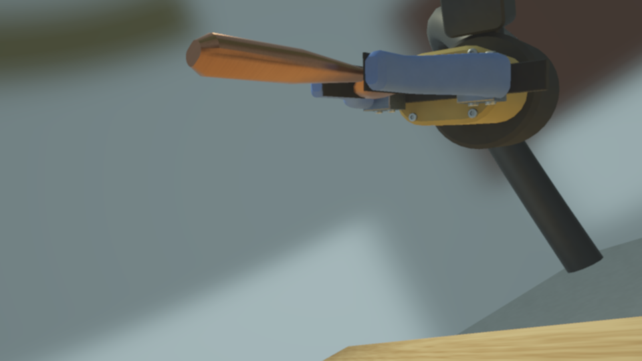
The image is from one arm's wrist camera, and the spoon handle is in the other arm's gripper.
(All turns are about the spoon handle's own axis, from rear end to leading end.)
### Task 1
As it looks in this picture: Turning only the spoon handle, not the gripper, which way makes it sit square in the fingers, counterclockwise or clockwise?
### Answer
Clockwise

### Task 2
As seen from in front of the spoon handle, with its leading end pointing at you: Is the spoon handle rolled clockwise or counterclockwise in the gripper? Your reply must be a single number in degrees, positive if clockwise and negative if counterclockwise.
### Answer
-31.8

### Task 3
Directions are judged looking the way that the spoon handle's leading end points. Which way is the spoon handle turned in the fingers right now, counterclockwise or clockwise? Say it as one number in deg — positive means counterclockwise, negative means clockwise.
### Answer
-31.8

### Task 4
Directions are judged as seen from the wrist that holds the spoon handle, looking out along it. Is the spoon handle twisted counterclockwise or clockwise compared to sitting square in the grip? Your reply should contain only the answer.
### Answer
Clockwise
